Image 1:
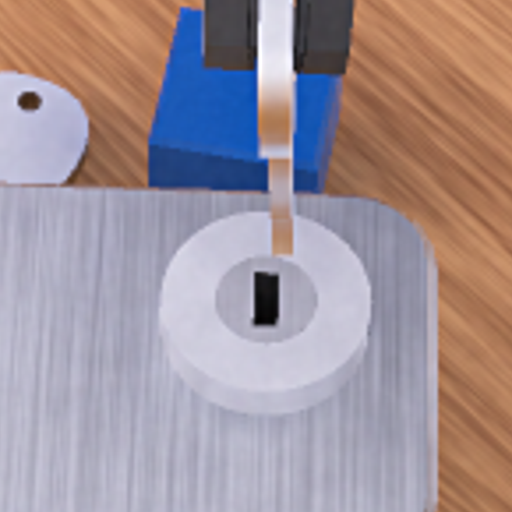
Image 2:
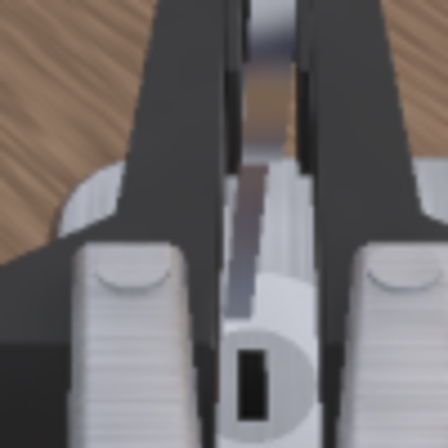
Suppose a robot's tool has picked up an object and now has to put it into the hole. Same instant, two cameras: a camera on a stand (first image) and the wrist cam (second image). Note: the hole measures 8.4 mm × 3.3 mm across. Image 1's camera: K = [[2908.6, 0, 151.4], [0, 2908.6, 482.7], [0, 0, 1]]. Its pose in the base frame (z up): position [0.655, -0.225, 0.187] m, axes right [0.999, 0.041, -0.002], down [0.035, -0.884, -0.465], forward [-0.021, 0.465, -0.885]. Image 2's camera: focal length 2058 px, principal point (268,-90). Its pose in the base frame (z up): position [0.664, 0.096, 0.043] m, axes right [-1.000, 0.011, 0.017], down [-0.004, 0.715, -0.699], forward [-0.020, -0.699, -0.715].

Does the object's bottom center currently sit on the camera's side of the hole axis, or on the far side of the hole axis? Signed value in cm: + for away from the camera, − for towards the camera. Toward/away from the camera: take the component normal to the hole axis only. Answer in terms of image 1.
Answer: -0.06

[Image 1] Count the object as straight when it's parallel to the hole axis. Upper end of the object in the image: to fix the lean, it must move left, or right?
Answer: right

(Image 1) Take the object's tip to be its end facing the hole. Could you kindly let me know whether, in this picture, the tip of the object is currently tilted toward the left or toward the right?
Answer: The tip is tilted toward the right.

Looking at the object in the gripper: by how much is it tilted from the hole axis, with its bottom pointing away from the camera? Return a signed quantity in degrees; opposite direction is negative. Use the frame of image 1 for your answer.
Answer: 1

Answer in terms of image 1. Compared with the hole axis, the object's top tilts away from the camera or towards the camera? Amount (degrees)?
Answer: Towards, 1°

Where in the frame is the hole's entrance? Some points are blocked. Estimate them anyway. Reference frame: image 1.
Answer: (266,299)

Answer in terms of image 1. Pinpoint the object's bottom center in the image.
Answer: (283,247)

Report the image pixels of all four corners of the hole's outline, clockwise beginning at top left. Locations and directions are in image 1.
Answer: (254,272), (279,273), (277,326), (253,326)

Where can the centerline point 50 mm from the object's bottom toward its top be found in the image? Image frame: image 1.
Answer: (276,16)

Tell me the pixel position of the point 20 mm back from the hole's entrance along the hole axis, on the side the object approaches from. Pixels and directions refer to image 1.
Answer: (271,218)

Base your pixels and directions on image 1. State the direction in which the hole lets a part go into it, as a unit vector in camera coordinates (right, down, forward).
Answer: [0.00, 0.47, 0.89]

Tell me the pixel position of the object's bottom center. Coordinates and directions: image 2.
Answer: (236,304)

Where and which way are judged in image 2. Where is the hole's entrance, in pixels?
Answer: (252,384)

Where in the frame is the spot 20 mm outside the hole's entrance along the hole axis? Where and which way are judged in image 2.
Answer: (254,277)

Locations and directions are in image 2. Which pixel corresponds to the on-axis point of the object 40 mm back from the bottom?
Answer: (262,44)

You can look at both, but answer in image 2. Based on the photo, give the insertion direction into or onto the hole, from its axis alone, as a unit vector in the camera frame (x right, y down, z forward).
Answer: [-0.02, 0.70, 0.71]

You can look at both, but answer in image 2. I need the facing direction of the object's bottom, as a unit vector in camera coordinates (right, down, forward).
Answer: [-0.07, 0.70, 0.71]

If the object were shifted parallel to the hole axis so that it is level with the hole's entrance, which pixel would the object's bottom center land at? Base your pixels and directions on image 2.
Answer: (235,379)

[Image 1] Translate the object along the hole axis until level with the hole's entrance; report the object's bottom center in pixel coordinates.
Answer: (279,303)

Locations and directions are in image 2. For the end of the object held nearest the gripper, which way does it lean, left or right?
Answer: right

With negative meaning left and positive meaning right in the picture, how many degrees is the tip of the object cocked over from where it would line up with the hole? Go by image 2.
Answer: -3°
